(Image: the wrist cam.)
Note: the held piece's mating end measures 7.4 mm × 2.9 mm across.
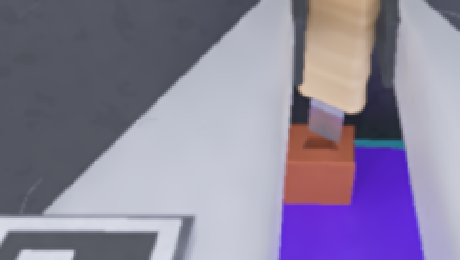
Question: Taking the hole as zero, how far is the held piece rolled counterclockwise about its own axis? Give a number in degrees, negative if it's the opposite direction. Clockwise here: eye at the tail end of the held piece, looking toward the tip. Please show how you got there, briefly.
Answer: Across its tip, its midline runs from (311, 125) to (341, 138)
Matched to the hole, that would run from (309, 131) to (343, 133)
So it's rolled about 27° clockwise
=> -27
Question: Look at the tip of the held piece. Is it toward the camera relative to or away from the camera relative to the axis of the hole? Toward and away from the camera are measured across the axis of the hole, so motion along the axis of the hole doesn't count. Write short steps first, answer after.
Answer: Tip at (326, 132), hole at (320, 143)
Gap along the axis ≈ 0.6 mm
Pushed straight in, it lands at (326, 134)
Its miss has a component of 9.4 px away from the camera
Scale that way ≈ 3.88 px/mm
Offset = 9.4 / 3.88 = 2.4 mm
=> Away
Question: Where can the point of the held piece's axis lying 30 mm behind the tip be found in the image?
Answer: (341, 16)
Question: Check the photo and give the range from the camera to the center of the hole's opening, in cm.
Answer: 15.2 cm
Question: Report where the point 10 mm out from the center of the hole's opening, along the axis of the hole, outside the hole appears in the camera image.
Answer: (323, 110)
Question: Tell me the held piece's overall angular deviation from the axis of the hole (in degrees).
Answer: 7°
